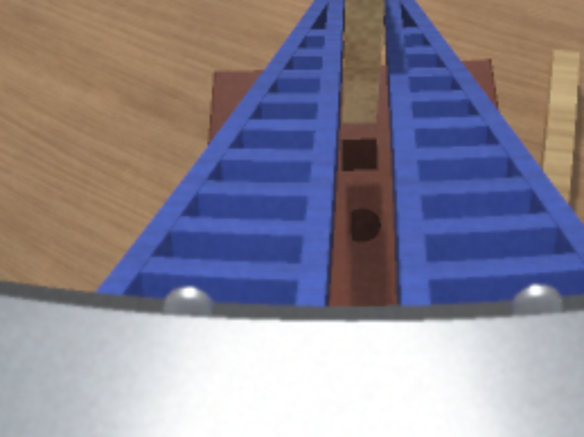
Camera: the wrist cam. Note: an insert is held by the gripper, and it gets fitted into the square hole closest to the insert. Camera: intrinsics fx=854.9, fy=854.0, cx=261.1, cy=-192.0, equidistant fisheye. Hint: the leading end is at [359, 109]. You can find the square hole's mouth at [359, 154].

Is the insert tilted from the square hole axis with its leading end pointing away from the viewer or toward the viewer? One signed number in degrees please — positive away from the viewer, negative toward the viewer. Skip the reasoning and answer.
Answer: -5

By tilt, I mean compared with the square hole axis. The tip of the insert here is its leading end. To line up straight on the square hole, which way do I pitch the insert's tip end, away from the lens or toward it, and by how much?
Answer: Away from the lens, 5°

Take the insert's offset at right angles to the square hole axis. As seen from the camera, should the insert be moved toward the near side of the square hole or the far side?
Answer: near

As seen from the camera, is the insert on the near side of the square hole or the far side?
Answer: far

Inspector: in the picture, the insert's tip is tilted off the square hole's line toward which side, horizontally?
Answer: Left
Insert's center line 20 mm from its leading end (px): [361, 60]
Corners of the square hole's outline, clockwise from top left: [341, 139], [376, 138], [378, 169], [341, 171]
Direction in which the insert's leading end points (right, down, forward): [0.06, 0.82, 0.56]
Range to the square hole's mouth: 22.5 cm
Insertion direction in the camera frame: [0.10, 0.77, 0.63]
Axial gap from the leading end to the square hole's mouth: 12 mm
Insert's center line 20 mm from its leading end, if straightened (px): [359, 66]
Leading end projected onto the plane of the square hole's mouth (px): [359, 132]
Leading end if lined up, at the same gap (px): [359, 132]
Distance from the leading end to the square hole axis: 7 mm
